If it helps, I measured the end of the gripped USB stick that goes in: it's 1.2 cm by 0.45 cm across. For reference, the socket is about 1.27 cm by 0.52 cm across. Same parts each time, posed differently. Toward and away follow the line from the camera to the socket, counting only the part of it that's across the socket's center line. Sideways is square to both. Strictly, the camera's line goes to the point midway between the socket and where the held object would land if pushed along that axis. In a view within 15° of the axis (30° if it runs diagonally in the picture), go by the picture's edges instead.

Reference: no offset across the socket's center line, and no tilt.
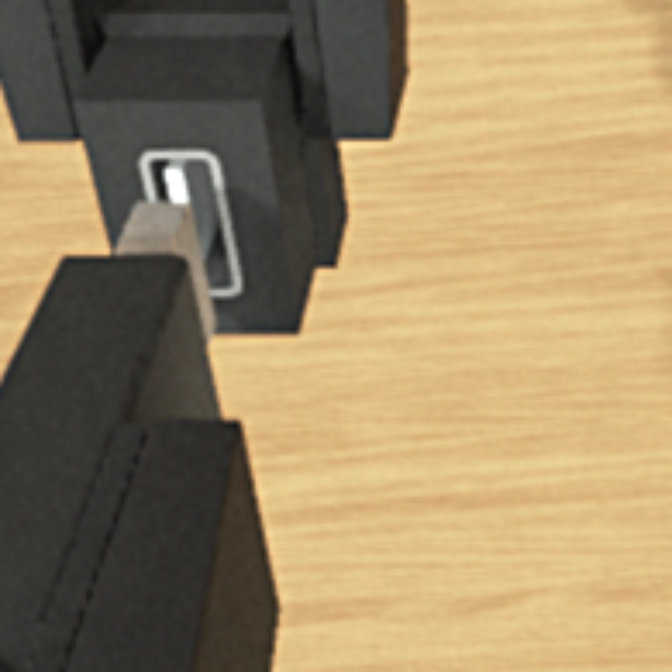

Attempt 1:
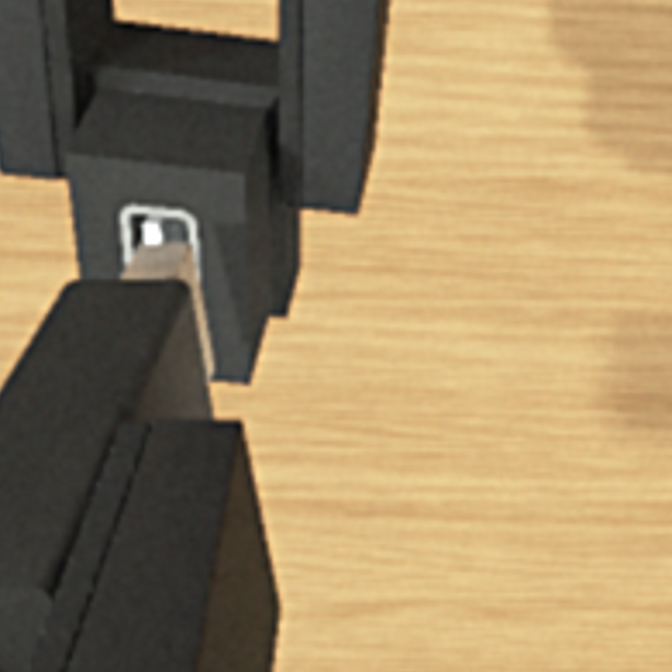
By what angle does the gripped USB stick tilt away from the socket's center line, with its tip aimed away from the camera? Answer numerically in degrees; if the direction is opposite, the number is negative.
6

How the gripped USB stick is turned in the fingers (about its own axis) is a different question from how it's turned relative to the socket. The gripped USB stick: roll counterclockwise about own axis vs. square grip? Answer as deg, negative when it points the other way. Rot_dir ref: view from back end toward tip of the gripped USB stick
0
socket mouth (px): [162, 276]

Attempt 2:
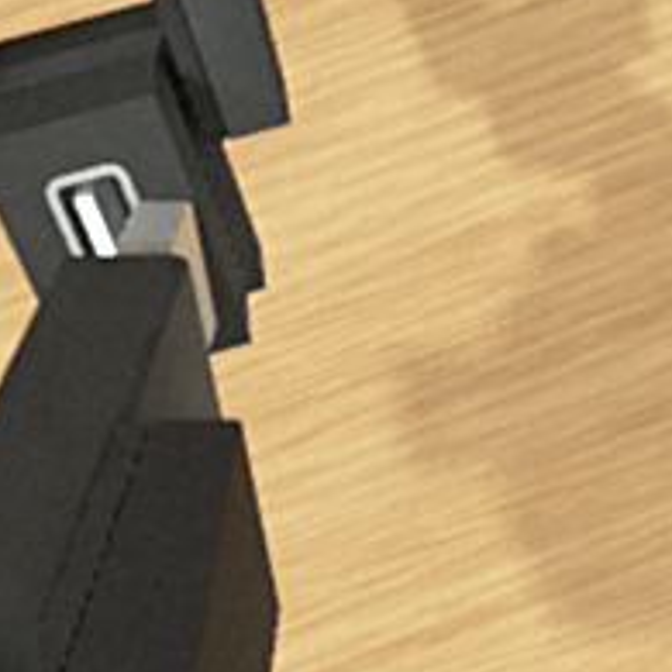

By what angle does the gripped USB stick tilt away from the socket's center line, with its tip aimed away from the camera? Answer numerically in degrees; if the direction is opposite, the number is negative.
-11

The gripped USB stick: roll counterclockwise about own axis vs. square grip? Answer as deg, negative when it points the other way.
0
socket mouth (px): [115, 250]

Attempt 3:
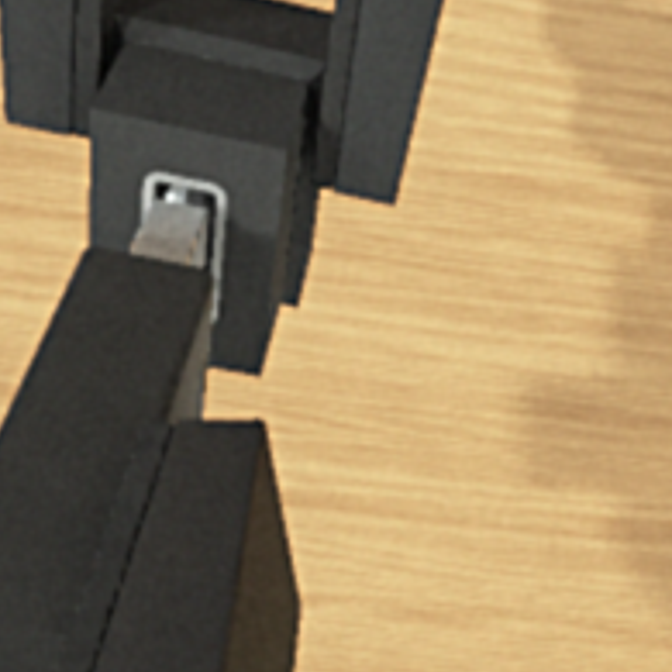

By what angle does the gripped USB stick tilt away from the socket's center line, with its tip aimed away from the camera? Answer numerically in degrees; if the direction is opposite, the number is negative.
0

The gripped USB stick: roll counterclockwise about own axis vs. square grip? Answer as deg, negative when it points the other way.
-14
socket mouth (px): [181, 252]

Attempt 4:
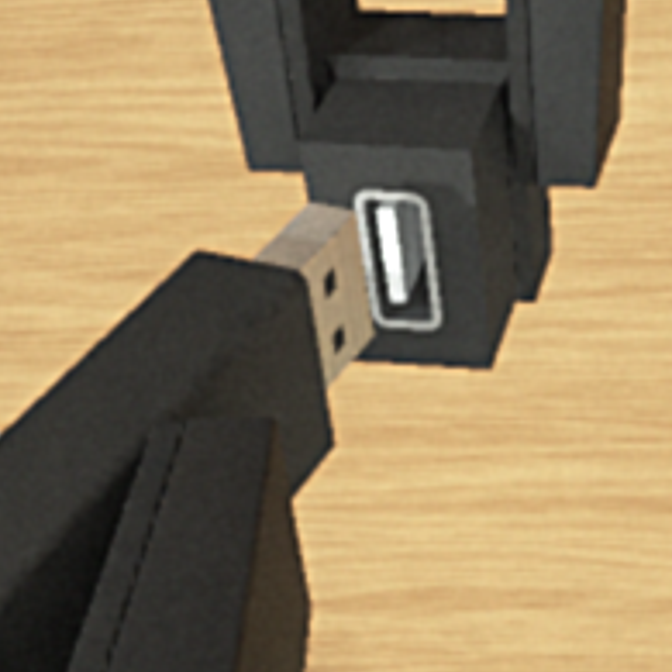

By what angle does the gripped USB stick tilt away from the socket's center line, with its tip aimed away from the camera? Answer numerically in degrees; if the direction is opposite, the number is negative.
-6

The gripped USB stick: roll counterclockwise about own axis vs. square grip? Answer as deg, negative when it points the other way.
0
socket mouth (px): [399, 262]

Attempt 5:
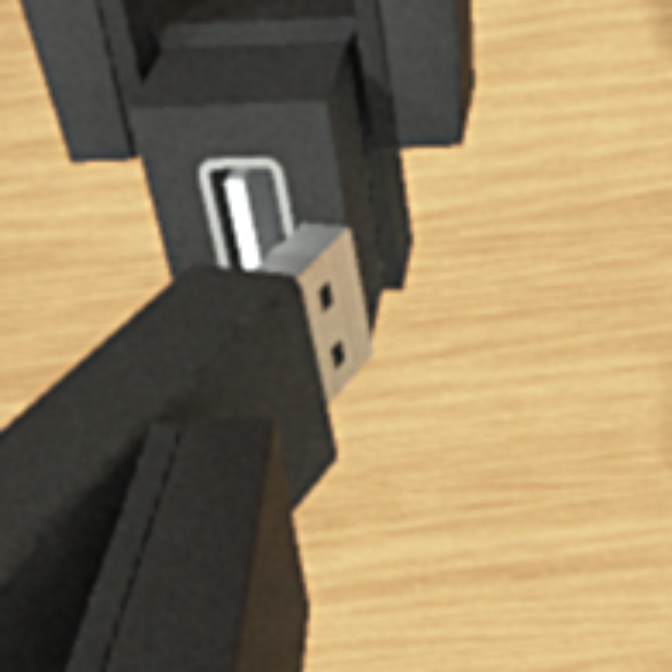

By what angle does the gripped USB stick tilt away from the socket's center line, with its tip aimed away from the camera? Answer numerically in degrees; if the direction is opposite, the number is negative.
-9

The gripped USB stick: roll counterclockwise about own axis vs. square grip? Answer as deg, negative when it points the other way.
4
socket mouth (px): [254, 239]

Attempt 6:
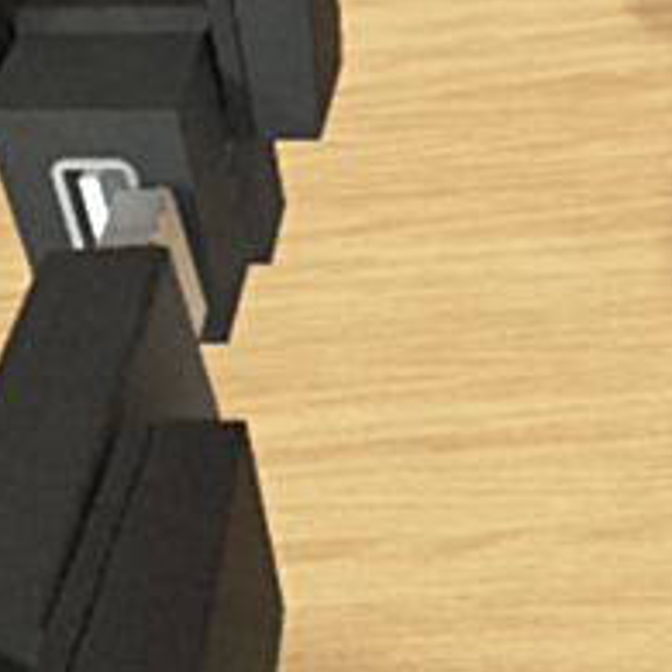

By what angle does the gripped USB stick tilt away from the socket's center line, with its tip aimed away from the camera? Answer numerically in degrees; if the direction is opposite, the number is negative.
2

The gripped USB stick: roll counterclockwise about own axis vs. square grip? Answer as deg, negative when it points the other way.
3
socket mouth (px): [111, 235]

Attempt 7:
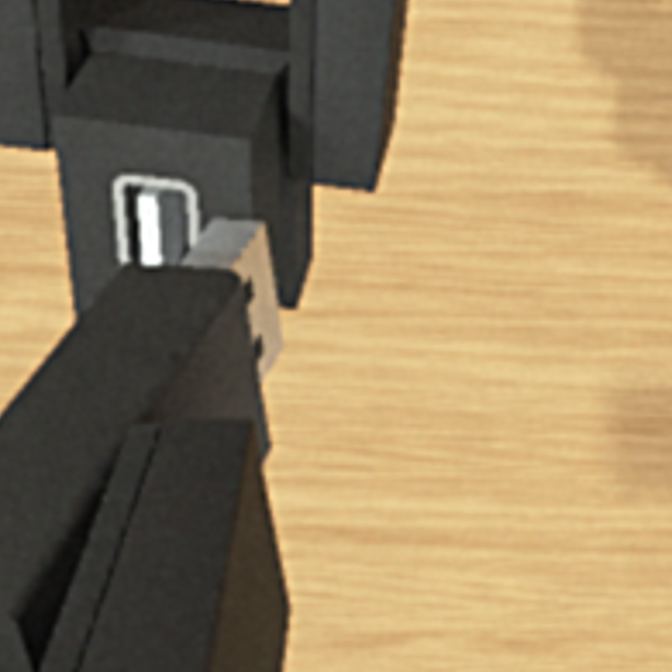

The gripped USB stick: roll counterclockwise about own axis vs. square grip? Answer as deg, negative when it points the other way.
0
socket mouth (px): [159, 255]
